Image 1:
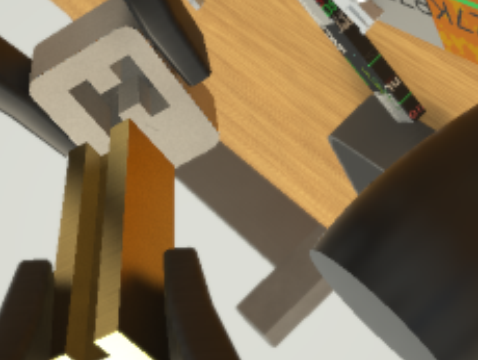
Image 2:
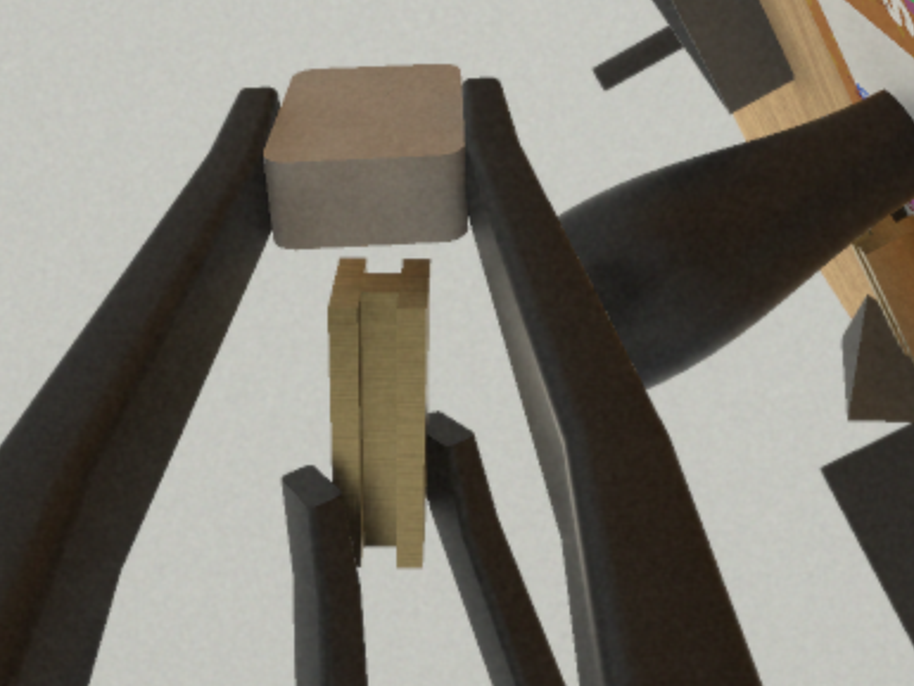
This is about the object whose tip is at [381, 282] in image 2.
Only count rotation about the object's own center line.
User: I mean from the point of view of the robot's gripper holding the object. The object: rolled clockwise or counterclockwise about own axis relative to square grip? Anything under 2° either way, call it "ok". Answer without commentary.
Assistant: counterclockwise

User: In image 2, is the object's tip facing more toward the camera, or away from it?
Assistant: toward

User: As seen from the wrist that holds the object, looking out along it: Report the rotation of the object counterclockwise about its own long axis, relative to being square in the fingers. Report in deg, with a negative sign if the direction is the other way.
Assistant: 31

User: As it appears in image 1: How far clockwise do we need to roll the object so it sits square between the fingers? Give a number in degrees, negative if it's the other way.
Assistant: 31
